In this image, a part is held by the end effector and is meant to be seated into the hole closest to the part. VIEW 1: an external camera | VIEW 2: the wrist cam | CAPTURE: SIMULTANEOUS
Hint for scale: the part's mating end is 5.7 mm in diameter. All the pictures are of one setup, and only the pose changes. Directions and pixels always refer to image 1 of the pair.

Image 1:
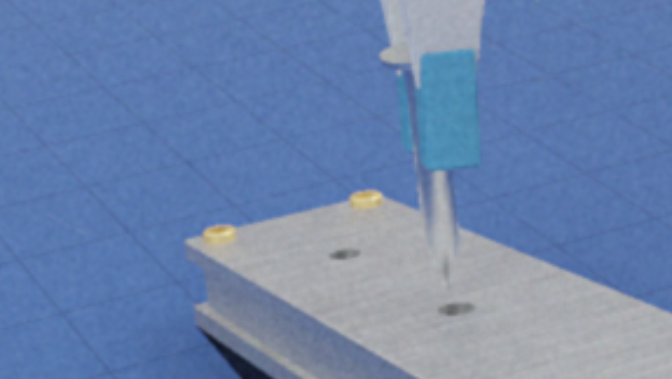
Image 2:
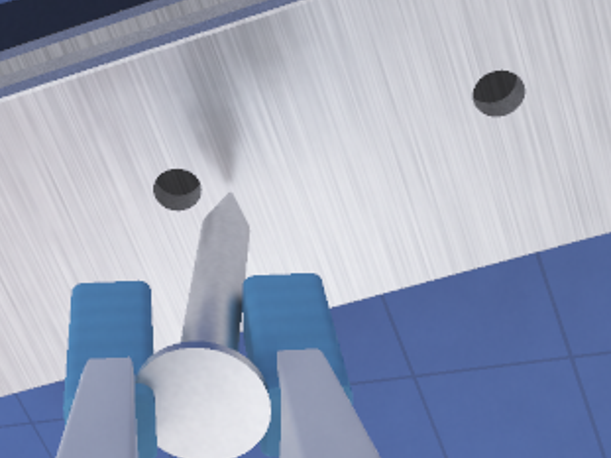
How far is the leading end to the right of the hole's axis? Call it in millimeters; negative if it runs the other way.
-1
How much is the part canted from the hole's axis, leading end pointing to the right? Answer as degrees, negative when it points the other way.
1
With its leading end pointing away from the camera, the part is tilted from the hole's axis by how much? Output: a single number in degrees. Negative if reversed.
5
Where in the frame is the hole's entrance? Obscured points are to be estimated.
(456, 308)
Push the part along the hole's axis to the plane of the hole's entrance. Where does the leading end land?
(448, 296)
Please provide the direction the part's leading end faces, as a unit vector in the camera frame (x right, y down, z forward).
[0.16, 0.88, 0.46]

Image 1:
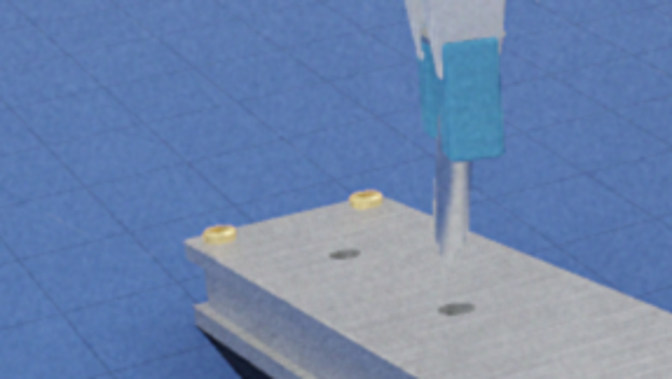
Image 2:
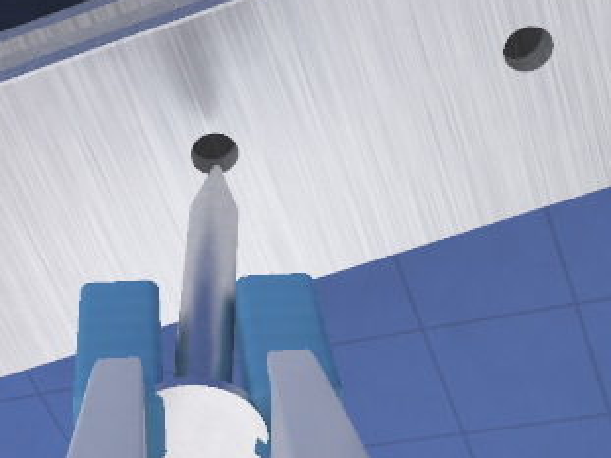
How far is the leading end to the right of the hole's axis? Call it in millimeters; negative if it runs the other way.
-1
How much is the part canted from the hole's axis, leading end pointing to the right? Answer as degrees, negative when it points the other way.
-8
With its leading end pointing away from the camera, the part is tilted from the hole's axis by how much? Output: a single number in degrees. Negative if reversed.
6
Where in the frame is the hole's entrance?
(456, 308)
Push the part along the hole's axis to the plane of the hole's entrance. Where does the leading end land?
(450, 310)
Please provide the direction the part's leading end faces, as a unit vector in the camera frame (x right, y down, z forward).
[0.00, 0.88, 0.48]

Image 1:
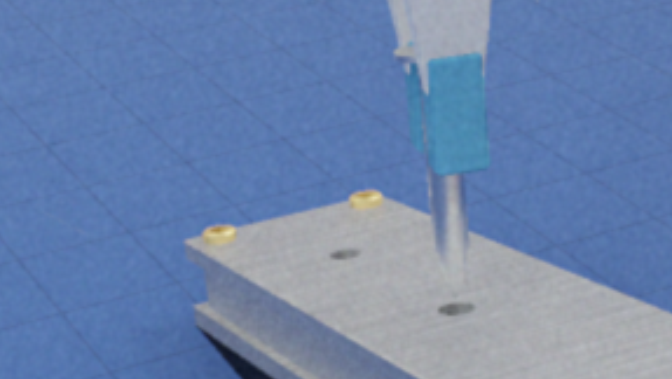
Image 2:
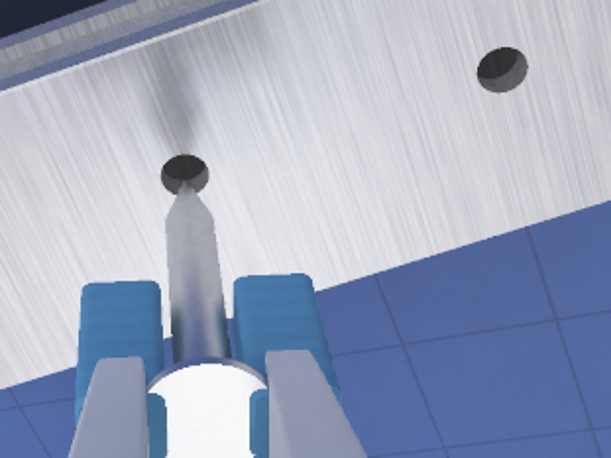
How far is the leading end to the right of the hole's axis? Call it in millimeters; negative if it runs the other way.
0
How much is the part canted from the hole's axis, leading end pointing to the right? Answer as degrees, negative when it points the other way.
0
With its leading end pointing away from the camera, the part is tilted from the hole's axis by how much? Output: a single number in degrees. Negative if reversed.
0
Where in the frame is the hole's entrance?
(456, 308)
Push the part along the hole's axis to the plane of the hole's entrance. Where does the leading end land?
(456, 308)
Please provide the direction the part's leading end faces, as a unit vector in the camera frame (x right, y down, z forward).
[0.12, 0.92, 0.38]
